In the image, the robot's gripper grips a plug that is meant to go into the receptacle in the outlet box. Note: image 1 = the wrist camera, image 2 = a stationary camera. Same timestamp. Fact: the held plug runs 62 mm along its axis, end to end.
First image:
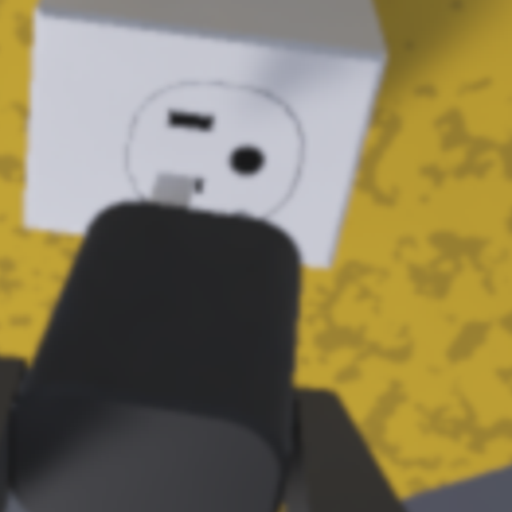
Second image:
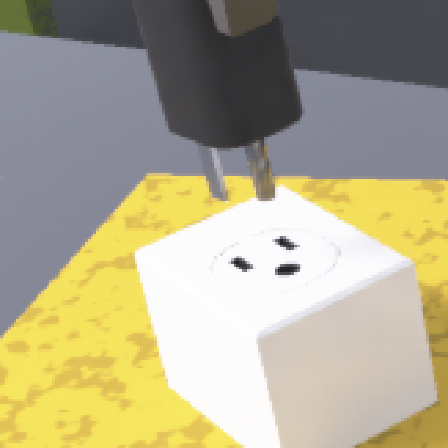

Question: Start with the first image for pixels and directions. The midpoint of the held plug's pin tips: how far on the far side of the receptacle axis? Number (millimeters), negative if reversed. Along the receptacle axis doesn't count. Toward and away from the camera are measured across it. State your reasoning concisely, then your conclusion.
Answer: The first image: leading end at (204, 214), receptacle at (214, 156)
The second image: leading end at (254, 193), receptacle at (275, 260)
Let g be the gap along the axis, d the offset away from the first image's camera, and s the offset to the right in the first image
s ≈ -1.1 mm
In the first image it looks 9.7 mm out along the axis: 0.47 g + 0.88 d + 0.01 s = 9.7
In the second image it looks 16.5 mm out along the axis: 0.88 g - 0.25 d - 0.41 s = 16.5
Solving: g = 18.6 mm, d = 1.1 mm
Answer: 1.1
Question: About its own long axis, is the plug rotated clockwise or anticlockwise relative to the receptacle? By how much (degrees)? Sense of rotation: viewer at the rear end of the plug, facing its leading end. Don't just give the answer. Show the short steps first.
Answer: Across its leading end, its midline runs from (155, 207) to (254, 222)
Matched to the receptacle, that would run from (156, 206) to (254, 223)
So it's rolled about 2° anticlockwise
Answer: anticlockwise, 2°
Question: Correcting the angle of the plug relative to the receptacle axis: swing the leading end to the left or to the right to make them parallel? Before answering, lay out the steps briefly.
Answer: Leading end at (204, 214)
50 mm back along its center line: (157, 415)
If it were straight, that would be at (192, 422)
The difference has a component of 35.3 px to the left
At about 8.01 px/mm, that's 35.3 / 8.01 = 4.4 mm
Its rear end leans asin(4.4 / 50) = 5° that way, so its leading end points to the right
Answer: left
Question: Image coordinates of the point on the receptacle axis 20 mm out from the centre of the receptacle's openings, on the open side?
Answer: (211, 214)
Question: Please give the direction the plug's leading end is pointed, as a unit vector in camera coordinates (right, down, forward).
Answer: [0.17, -0.54, 0.82]
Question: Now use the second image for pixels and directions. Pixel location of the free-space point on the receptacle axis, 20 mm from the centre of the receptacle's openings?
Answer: (259, 188)
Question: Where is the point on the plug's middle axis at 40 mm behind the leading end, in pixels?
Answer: (213, 34)
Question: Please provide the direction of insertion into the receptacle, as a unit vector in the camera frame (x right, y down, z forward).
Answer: [0.13, 0.86, 0.49]
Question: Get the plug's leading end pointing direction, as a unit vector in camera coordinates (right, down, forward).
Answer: [0.18, 0.89, 0.42]
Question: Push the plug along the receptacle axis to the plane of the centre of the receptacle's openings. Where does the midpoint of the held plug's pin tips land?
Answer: (269, 261)
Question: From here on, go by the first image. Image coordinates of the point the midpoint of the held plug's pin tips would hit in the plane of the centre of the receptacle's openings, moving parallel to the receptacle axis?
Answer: (208, 161)
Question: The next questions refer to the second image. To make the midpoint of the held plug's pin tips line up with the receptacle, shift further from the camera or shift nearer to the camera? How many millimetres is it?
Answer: nearer, 0.4 mm
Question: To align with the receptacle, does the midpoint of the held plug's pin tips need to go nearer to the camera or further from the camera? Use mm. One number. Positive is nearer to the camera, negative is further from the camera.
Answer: 0.4
